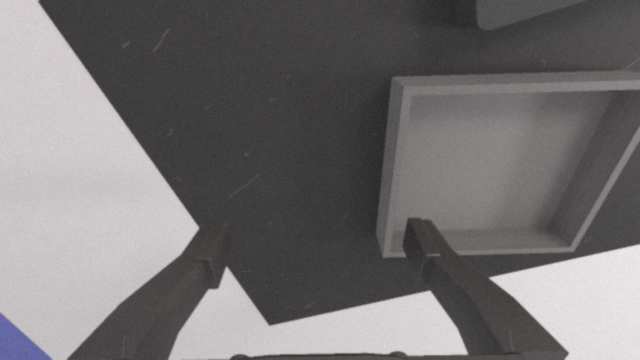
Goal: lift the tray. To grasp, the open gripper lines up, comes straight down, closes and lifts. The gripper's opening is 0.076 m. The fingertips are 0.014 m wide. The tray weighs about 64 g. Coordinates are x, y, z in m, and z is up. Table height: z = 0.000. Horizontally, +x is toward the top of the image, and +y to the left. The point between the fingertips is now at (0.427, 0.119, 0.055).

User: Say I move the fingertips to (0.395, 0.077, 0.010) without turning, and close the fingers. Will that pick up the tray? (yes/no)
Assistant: yes

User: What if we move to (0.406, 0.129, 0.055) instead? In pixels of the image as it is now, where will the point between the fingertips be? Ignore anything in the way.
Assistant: (296, 267)

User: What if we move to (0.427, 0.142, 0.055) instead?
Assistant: (264, 234)

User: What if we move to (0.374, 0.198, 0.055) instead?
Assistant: (168, 312)

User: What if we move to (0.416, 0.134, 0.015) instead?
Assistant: (292, 201)

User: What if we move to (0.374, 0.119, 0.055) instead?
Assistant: (317, 309)

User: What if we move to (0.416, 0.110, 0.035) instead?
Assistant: (335, 223)

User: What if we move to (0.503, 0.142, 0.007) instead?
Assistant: (264, 31)
